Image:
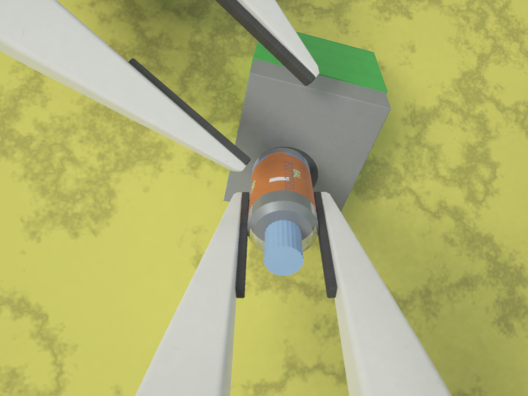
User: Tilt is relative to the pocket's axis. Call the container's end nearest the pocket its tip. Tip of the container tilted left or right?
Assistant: Left

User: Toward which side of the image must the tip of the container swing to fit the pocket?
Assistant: Right

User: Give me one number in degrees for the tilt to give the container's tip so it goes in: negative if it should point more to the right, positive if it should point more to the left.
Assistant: -4°

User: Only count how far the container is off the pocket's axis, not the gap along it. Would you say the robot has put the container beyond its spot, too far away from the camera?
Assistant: No

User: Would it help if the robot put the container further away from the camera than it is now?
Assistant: Yes

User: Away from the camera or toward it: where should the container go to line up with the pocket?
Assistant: Away from it

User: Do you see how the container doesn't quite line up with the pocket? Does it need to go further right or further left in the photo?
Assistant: It needs to go further right.

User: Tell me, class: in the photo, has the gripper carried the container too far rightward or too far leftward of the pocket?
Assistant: It has carried it too far leftward.

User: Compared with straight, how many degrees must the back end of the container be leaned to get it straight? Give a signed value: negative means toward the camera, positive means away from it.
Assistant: +7°

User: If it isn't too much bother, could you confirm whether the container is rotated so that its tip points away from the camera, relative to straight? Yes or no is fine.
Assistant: Yes
